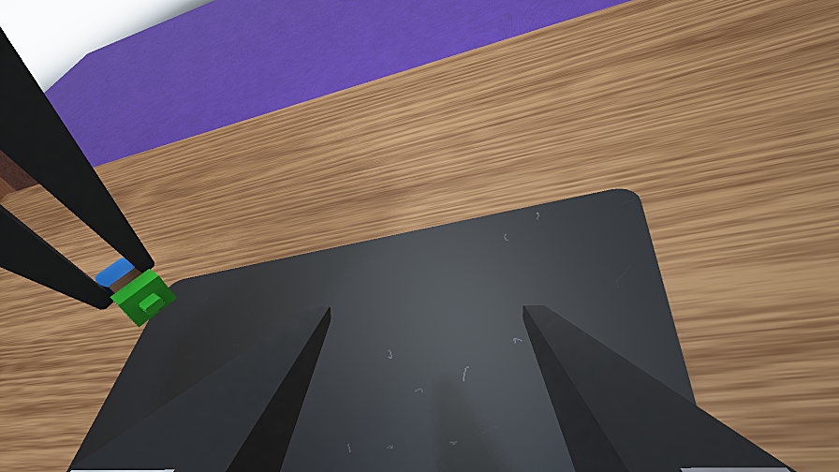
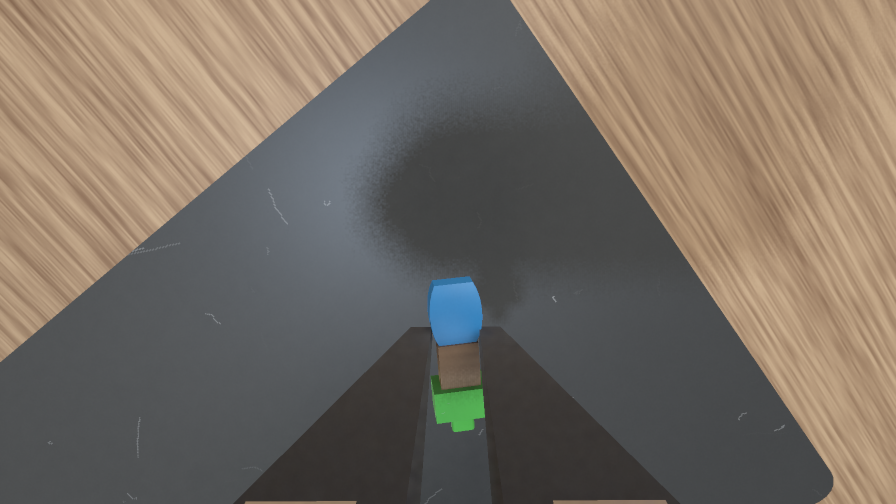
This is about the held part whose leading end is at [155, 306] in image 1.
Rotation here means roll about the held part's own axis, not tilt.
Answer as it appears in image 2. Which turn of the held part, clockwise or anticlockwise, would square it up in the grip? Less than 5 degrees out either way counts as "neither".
Clockwise

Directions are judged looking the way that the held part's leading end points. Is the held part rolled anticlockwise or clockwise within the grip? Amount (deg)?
Anticlockwise, 8 degrees

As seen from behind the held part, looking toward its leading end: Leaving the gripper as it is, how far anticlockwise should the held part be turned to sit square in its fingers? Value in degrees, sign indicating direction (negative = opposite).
-8

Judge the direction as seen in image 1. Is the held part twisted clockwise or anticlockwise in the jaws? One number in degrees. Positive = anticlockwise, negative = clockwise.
-8

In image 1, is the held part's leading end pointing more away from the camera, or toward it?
Toward
